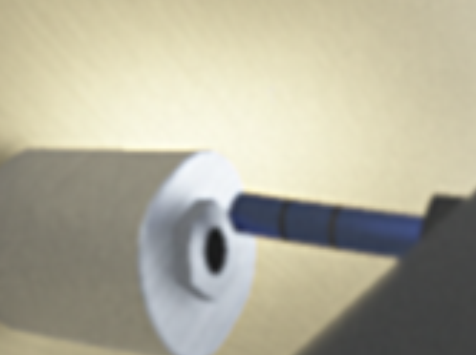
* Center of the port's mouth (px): (215, 250)
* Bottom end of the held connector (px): (234, 211)
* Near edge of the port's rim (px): (202, 250)
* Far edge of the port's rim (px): (228, 251)
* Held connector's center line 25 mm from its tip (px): (396, 235)
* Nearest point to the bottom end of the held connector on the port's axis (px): (227, 251)
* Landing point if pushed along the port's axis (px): (223, 210)
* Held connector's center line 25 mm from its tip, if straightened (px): (397, 217)
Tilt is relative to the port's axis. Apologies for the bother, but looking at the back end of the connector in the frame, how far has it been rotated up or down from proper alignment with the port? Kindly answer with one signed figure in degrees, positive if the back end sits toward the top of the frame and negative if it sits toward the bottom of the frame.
-5°
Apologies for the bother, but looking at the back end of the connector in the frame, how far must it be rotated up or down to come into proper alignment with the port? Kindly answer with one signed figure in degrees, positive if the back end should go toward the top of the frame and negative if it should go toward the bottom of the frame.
+5°
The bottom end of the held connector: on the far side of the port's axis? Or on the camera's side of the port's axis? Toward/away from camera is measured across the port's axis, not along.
Far side
